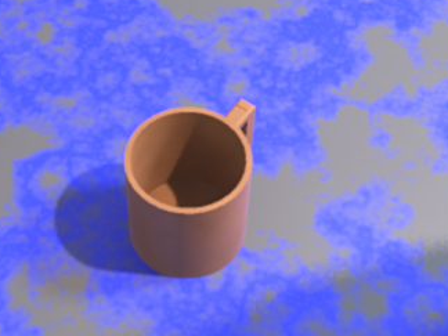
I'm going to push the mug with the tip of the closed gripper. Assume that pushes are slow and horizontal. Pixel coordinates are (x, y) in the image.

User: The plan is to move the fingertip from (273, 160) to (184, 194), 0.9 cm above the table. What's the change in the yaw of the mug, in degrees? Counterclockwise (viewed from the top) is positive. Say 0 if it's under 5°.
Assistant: 23
